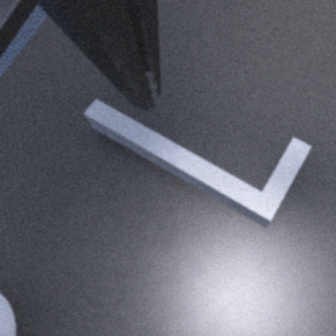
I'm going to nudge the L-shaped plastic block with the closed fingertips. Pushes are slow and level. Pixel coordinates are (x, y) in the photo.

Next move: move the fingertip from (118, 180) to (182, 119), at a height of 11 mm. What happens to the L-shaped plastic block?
It slides, and turns clockwise by about 30° (seen from above).
